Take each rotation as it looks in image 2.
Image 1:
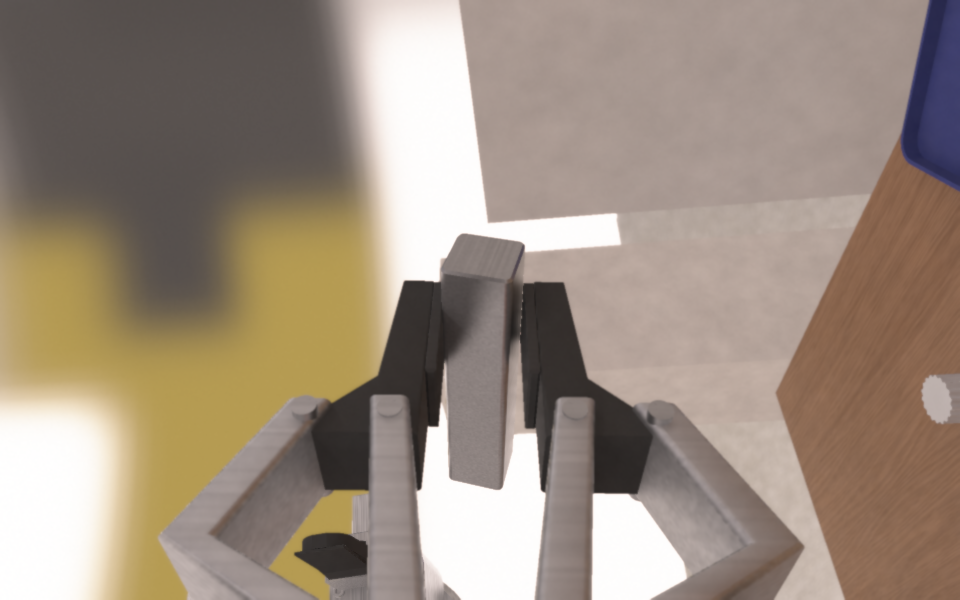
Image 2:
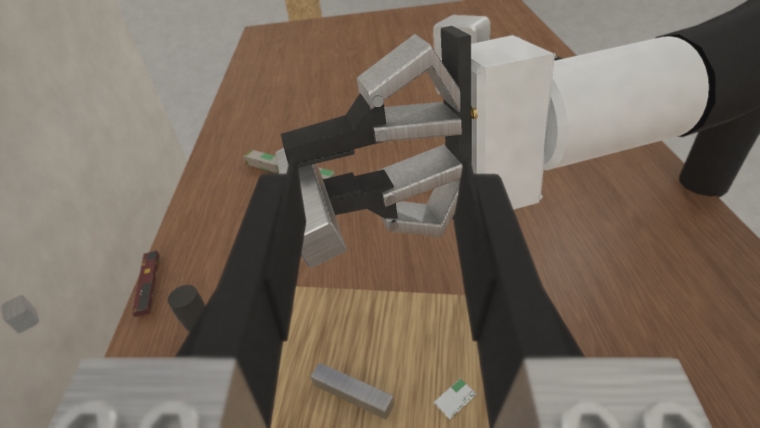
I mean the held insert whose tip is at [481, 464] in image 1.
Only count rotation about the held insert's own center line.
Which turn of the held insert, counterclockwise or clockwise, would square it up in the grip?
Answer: clockwise

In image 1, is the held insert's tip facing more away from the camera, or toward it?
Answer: away

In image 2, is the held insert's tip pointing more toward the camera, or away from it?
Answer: toward

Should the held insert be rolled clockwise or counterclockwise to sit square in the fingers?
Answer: clockwise
